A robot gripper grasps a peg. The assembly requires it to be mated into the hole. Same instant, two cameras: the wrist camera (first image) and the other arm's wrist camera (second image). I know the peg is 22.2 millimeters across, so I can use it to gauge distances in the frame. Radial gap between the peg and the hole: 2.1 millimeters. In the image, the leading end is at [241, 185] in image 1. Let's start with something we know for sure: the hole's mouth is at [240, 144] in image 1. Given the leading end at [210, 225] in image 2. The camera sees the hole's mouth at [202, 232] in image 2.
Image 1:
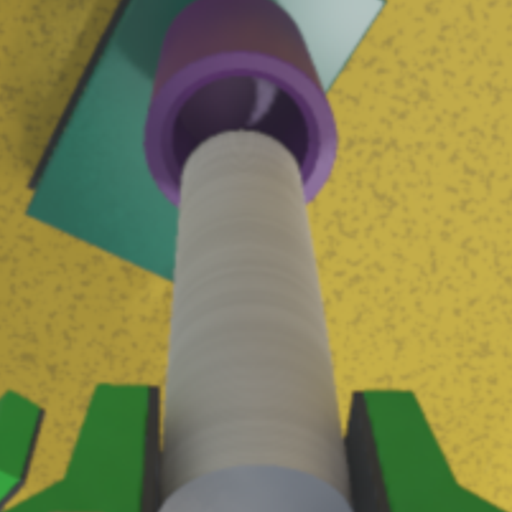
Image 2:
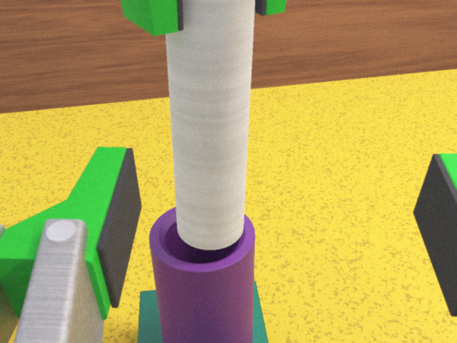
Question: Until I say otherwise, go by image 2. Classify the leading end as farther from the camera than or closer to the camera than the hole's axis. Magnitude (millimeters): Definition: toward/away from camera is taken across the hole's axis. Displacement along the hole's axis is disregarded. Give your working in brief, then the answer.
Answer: Image 2: leading end at [210, 225], hole at [202, 232]
Image 1: leading end at [241, 185], hole at [240, 144]
Let g be the gap along the axis, d the offset away from image 2's camera, and s the offset to the right in image 2
s ≈ 2.9 mm
In image 2 it looks 2.0 mm out along the axis: 0.75 g + 0.66 d - 0.01 s = 2.0
In image 1 it looks 7.7 mm out along the axis: 0.36 g - 0.76 d + 0.54 s = 7.7
Solving: g = 6.9 mm, d = -4.8 mm
Answer: 4.8 mm closer

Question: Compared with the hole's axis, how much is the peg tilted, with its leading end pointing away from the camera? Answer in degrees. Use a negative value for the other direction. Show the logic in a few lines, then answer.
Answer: If it were straight, the peg would be seen about 49° from end-on
It's seen about 47° from end-on
Its back end leans 49 - 47 = 2° closer to the camera, so its leading end points farther from the camera
Answer: 2

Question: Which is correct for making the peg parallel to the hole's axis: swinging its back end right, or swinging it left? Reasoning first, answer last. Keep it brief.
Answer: Leading end at [210, 225]
50 mm back along its center line: [209, 91]
If it were straight, that would be at [204, 88]
The difference has a component of 5.0 px right
At about 3.63 px/mm, that's 5.0 / 3.63 = 1.4 mm
Its back end leans asin(1.4 / 50) = 2° that way, so its leading end points left
Answer: Left

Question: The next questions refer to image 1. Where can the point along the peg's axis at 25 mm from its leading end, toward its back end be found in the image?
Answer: [244, 253]

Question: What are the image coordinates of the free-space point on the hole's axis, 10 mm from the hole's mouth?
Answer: [242, 163]

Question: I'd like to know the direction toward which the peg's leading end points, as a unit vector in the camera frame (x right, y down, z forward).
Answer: [0.05, -0.67, 0.74]

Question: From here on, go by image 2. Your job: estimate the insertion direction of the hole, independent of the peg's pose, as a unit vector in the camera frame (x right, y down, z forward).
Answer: [0.01, 0.83, 0.56]

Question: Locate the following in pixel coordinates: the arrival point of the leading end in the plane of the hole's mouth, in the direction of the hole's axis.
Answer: [211, 241]

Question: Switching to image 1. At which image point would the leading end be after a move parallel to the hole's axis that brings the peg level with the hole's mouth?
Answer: [240, 170]
